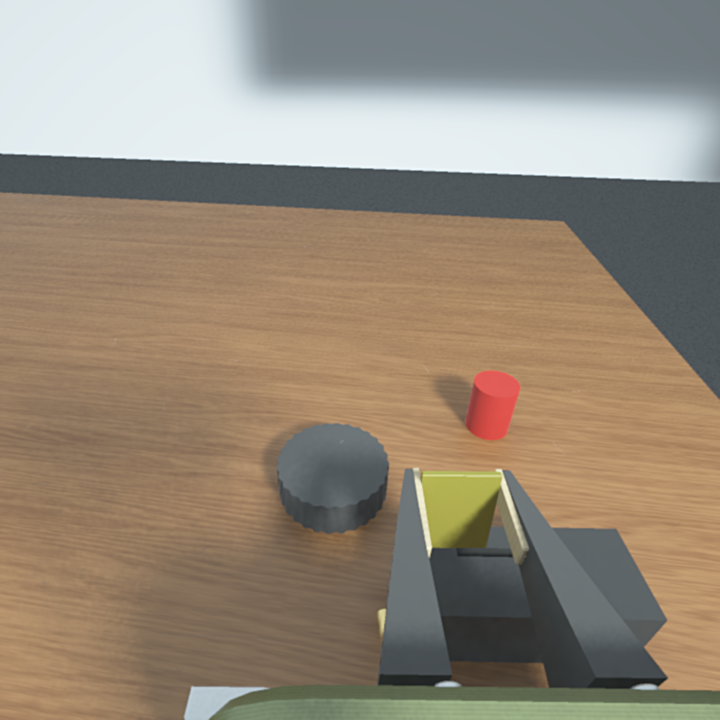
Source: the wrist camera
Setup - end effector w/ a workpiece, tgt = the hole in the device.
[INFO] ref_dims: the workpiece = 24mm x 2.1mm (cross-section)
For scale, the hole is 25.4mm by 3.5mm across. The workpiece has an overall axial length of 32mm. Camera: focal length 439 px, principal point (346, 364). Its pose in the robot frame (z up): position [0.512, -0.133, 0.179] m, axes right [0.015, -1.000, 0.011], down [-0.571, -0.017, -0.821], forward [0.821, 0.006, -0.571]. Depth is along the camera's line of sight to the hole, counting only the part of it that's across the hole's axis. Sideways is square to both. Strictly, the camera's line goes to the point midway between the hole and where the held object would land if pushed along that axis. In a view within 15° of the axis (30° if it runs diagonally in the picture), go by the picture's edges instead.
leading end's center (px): (449, 545)
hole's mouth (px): (491, 552)
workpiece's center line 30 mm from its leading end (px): (461, 478)
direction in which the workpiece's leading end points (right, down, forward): [-0.01, 0.88, 0.48]
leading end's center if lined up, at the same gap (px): (498, 532)
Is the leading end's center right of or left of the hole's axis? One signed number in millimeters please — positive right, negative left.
-13.8
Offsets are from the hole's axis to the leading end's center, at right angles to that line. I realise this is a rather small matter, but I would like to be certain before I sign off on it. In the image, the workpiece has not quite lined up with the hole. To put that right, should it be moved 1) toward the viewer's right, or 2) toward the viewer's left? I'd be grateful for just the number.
1
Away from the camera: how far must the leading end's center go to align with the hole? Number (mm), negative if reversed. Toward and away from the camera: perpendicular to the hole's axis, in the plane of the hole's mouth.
12.8
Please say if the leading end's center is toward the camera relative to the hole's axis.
yes
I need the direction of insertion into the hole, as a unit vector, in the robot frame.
[0.00, 0.00, -1.00]
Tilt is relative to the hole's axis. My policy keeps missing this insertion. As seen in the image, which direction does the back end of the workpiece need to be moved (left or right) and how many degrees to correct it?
Right, 3 degrees
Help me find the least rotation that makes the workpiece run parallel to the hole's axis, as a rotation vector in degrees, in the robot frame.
[0, -6, 0]
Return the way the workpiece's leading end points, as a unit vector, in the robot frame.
[-0.11, -0.01, -0.99]
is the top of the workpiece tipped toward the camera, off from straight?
no
